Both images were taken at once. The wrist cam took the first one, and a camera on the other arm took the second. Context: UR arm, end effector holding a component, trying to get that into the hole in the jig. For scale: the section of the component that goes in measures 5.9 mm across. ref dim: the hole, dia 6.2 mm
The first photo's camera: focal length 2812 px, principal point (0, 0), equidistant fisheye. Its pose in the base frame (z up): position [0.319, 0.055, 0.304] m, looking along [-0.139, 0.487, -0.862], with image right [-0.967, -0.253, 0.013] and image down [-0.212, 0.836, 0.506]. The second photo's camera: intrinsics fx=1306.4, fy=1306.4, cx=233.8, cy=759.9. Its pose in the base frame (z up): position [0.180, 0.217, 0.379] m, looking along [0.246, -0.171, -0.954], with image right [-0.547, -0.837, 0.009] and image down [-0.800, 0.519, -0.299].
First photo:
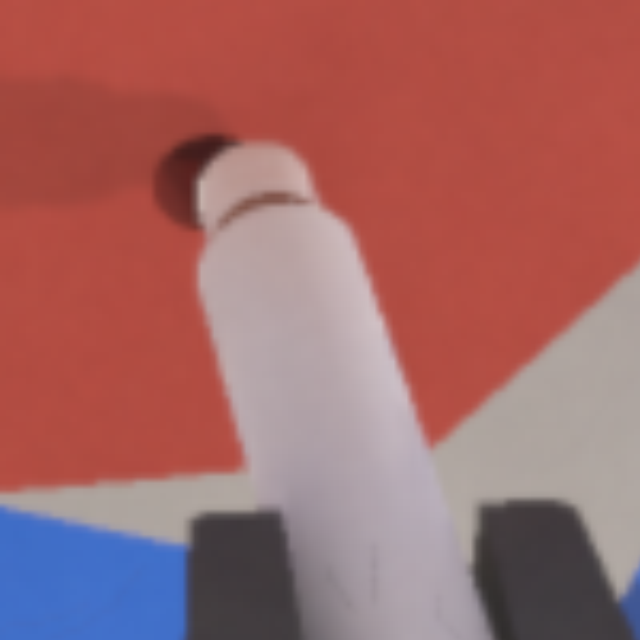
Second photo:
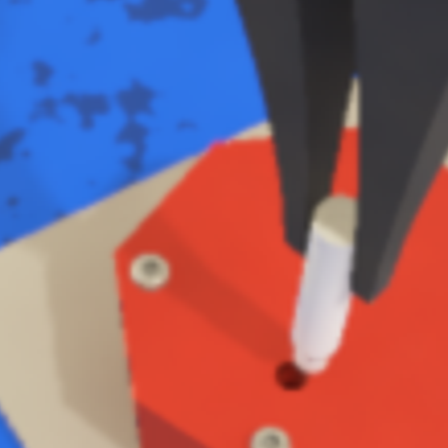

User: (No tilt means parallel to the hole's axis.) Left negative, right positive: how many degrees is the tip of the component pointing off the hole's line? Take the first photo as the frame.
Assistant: -5°
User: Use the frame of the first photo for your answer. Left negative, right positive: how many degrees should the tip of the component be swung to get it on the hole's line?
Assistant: 5°
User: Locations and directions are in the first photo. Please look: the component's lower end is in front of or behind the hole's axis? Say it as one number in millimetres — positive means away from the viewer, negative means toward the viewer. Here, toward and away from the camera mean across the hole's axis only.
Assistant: -2.4
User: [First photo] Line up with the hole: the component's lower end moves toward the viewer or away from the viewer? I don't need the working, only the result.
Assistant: Away
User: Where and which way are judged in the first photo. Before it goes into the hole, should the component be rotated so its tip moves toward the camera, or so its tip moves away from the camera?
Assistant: It should be rotated so its tip moves away from the camera.
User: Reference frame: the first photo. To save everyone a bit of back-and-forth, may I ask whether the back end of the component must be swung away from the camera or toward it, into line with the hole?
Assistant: Toward
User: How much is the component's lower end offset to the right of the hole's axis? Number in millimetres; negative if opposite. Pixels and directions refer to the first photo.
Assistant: 2.2
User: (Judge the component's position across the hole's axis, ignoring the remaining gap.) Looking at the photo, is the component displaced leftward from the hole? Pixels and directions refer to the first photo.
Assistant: No
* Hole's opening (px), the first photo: (210, 183)
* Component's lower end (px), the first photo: (251, 186)
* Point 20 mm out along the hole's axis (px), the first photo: (241, 418)
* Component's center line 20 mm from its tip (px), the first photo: (332, 442)
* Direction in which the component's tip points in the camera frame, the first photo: [-0.12, -0.54, 0.84]
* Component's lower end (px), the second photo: (310, 357)
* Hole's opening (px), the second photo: (291, 375)
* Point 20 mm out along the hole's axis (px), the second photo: (298, 304)
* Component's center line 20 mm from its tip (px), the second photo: (325, 293)
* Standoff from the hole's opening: 4.3 mm
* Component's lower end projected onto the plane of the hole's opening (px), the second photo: (309, 371)
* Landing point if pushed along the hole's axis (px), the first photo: (244, 140)
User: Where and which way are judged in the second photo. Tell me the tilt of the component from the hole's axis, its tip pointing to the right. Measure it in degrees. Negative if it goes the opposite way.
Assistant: -3
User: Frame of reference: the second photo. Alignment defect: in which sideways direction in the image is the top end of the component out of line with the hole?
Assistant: Right
